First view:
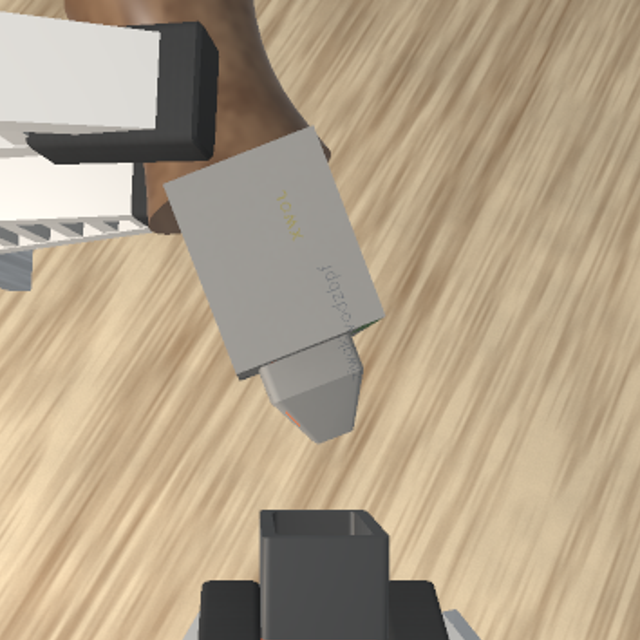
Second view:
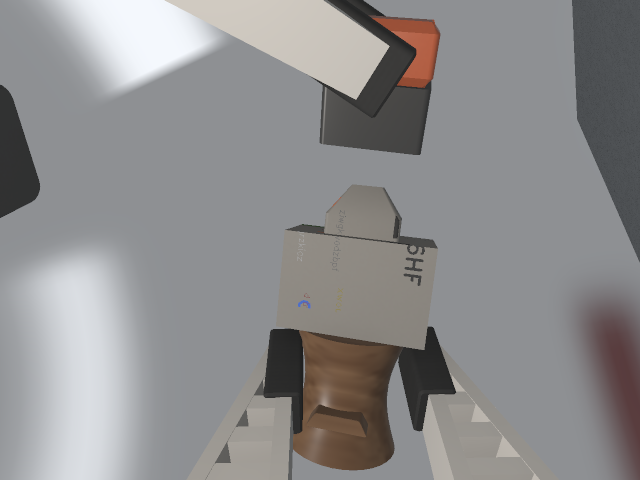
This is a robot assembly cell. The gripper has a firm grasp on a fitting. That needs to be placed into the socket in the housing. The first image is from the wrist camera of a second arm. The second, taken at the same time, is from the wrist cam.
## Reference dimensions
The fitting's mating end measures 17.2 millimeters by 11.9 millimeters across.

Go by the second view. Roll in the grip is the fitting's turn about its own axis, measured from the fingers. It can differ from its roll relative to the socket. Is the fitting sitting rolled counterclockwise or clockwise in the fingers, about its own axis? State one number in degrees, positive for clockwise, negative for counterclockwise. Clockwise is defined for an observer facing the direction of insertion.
-12

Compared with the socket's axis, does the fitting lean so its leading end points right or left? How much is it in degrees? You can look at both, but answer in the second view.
0°

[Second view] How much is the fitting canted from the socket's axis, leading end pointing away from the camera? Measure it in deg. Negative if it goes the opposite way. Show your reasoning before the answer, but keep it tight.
Leading end at (368, 185)
50 mm back along its center line: (345, 387)
If it were straight, that would be at (350, 348)
The difference has a component of 48.4 px towards the camera
At about 2.67 px/mm, that's 48.4 / 2.67 = 18.1 mm
Its rear end leans asin(18.1 / 50) = 21° that way, so its leading end points away from the camera
Final answer: 21

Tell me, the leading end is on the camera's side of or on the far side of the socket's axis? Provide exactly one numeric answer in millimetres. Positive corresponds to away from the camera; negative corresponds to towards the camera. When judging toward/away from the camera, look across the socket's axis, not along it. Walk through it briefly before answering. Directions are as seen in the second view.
The second view: leading end at (368, 185), socket at (372, 139)
The first view: leading end at (332, 436), socket at (318, 522)
Let g be the gap along the axis, d the offset away from the second view's camera, and s the offset to the right in the second view
s ≈ 0.2 mm
In the second view it looks 10.7 mm out along the axis: 0.96 g - 0.27 d = 10.7
In the first view it looks 1.8 mm across the axis (right is positive): 1.0 d - 0.01 s = 1.8
Solving: g = 11.7 mm, d = 1.8 mm
Final answer: 1.8

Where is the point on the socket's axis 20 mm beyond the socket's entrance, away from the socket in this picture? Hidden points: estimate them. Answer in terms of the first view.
(319, 372)

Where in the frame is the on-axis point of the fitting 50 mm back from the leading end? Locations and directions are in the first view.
(195, 79)

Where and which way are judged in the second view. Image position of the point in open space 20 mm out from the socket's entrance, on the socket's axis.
(363, 221)

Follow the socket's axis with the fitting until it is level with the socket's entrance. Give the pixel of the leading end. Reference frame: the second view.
(374, 137)

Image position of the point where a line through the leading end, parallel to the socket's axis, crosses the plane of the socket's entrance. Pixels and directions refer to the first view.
(332, 522)
